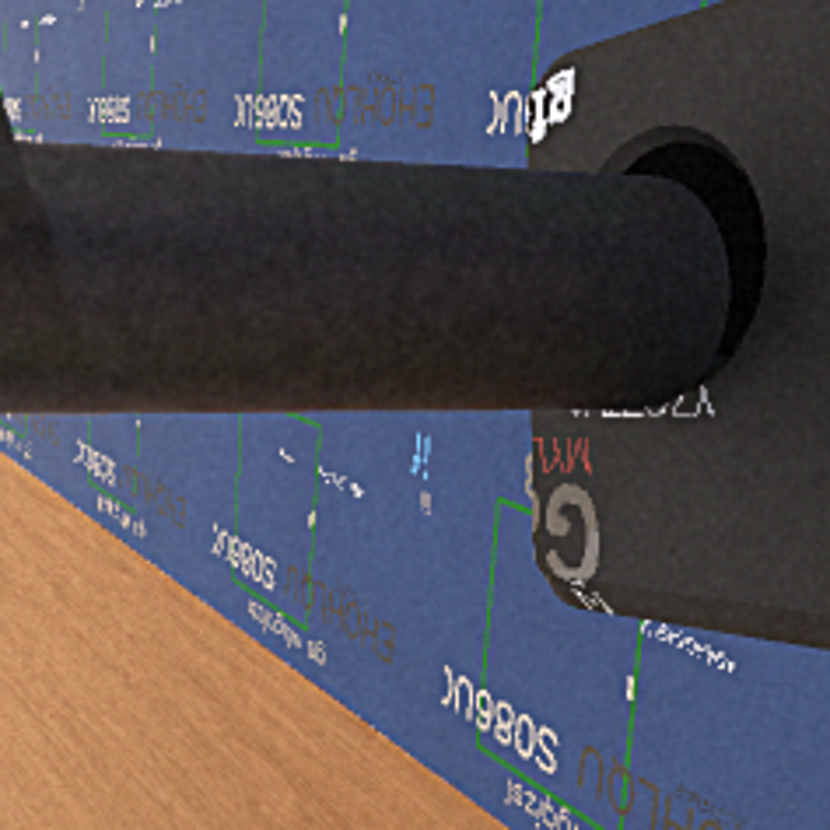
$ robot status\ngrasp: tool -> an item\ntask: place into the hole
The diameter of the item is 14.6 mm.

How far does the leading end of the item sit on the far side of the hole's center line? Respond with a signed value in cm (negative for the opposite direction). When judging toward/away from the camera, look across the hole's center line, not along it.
-0.1
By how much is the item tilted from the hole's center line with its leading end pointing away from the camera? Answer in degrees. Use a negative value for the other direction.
0
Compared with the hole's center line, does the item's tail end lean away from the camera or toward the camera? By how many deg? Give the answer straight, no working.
0°
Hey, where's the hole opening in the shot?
(658, 262)
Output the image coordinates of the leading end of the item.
(663, 293)
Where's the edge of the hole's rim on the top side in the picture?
(666, 141)
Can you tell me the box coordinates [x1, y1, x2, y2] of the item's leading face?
[603, 206, 729, 379]
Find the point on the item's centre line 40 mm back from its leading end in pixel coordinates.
(75, 279)
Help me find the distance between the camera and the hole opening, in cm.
10.7 cm
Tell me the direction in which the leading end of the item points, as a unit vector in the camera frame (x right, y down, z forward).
[0.94, 0.00, 0.35]
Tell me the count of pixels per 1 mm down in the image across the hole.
15.8
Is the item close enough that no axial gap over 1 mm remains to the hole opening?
Yes
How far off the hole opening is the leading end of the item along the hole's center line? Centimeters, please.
0.0 cm
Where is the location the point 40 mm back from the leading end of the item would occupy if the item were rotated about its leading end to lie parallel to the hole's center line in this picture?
(75, 279)
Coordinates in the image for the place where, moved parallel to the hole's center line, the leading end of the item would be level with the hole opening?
(665, 293)
